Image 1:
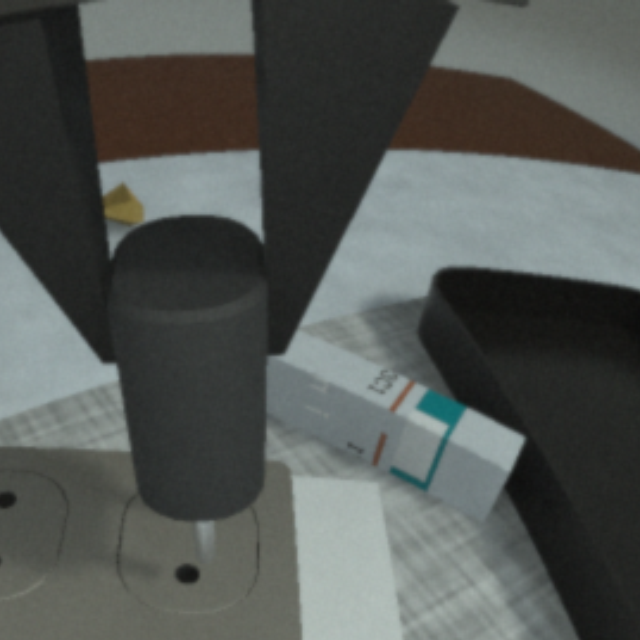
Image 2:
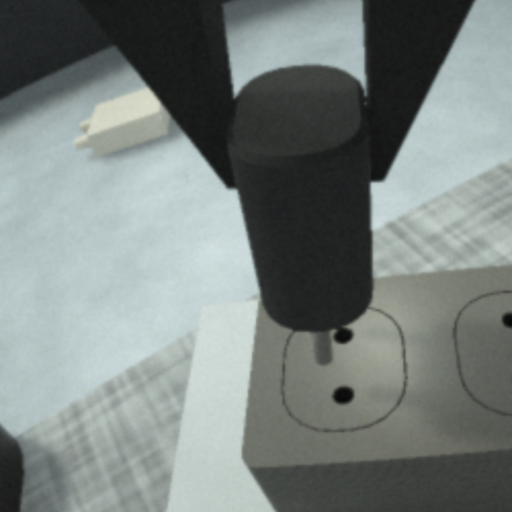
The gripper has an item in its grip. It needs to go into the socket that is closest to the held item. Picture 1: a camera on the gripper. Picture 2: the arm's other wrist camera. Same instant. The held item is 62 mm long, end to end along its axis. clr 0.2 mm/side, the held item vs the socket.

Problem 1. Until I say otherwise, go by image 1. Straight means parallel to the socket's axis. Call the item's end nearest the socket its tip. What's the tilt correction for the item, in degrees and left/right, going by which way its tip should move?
6° left
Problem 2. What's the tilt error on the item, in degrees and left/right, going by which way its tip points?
6° right
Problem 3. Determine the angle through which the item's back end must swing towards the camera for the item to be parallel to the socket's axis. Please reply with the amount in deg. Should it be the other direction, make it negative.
0
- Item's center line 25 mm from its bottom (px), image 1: x=199, y=434
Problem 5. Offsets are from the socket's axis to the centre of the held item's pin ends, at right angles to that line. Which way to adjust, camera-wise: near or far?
Far.
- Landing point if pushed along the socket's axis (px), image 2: x=331, y=354
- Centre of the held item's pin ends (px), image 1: x=205, y=522
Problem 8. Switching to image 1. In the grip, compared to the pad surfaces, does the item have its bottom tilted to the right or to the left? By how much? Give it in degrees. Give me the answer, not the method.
1° left
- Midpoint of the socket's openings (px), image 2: x=343, y=364
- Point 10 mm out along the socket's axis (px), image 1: x=191, y=511
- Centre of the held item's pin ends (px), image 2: x=323, y=328
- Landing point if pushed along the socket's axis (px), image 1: x=202, y=553
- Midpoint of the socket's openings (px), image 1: x=189, y=540
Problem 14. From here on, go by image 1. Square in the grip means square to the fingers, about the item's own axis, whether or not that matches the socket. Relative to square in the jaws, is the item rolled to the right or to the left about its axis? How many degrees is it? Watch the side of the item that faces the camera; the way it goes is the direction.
0°
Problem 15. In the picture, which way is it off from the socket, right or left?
right
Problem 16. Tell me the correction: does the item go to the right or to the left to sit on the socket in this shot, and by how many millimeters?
To the left, 3 millimeters
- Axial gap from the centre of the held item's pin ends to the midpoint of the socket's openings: 11 mm
